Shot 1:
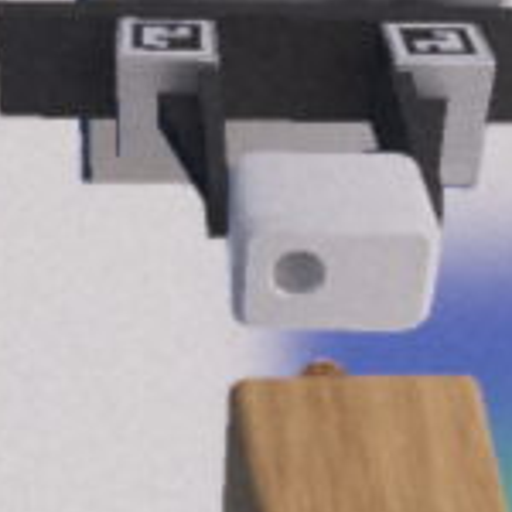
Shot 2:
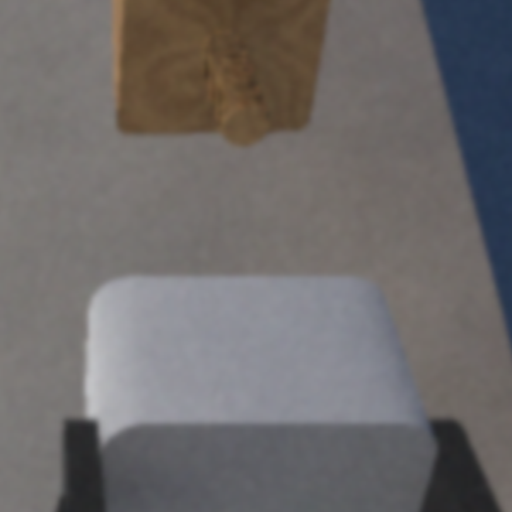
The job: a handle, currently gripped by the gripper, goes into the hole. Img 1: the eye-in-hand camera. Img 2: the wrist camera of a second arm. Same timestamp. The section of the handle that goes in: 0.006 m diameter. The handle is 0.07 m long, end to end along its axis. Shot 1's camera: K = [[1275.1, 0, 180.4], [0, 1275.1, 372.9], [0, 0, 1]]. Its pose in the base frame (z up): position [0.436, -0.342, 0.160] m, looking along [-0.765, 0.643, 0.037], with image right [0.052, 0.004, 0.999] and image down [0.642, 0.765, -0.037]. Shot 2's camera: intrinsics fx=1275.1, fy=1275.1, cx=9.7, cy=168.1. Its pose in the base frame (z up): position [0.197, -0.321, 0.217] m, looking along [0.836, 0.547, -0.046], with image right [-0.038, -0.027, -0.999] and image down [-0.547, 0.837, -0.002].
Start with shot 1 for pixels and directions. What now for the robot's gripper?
Swing the handle's tail end 2 degrees to the left, pivoting on its tip. Move the handle 0.8 mm to the left and 4.0 mm further from the camera. Then slide it straight in.
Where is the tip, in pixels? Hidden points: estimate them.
(321, 379)
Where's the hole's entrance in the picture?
(296, 274)
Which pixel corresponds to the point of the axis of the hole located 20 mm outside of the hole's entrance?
(311, 360)
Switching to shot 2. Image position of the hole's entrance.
(284, 329)
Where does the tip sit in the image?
(246, 127)
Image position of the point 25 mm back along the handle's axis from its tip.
(211, 18)
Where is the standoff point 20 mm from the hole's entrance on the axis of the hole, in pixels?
(253, 205)
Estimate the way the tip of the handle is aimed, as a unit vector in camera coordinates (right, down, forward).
[0.03, 0.60, -0.80]
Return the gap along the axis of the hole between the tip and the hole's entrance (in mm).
29.3 mm
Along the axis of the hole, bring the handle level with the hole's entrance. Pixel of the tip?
(290, 298)
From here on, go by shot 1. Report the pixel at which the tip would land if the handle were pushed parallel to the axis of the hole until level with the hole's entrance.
(298, 248)
